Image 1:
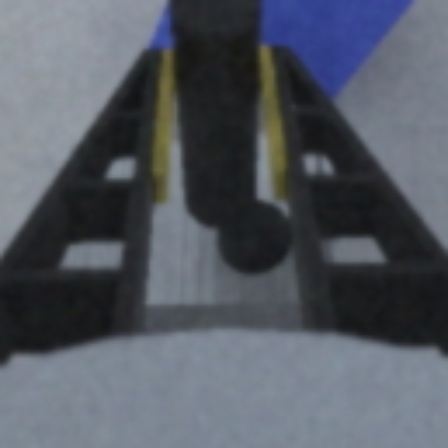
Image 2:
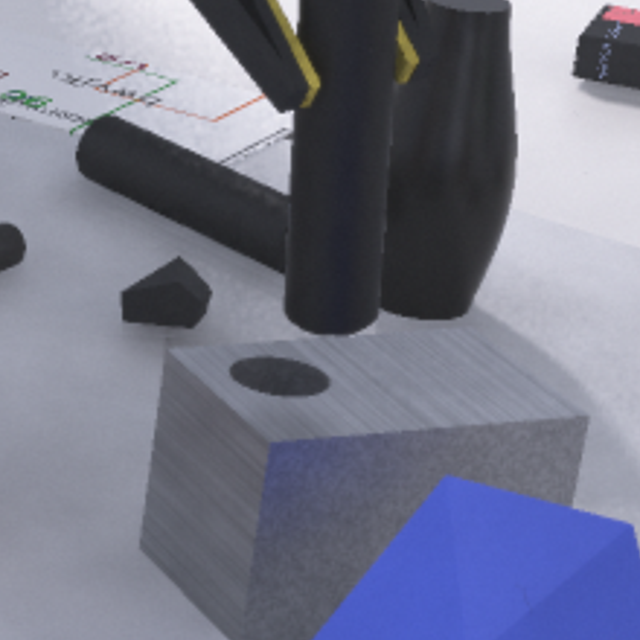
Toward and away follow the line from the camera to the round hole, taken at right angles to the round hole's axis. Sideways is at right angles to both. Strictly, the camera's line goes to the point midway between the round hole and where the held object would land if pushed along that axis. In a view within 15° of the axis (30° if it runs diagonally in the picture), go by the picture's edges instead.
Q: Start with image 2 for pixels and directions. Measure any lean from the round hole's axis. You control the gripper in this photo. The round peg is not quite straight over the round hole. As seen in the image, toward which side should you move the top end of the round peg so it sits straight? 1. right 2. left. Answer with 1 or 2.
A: 1
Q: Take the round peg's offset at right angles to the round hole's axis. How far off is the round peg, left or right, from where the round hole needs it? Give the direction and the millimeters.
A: 6.1 mm right
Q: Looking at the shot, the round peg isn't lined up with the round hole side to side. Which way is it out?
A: Right
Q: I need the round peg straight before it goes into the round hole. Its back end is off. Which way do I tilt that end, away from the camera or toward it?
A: Away from the camera.
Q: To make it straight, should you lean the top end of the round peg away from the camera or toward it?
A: away
